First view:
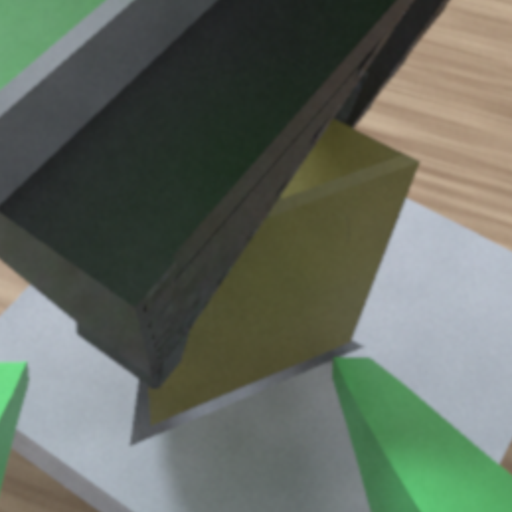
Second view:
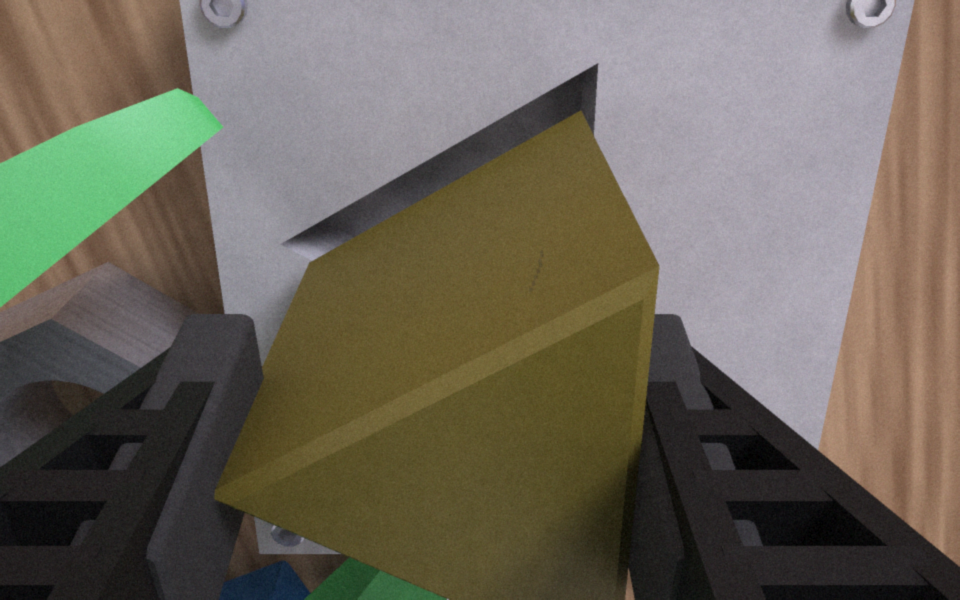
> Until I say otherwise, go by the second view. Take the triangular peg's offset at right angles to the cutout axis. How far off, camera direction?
1.5 mm too far from the camera.
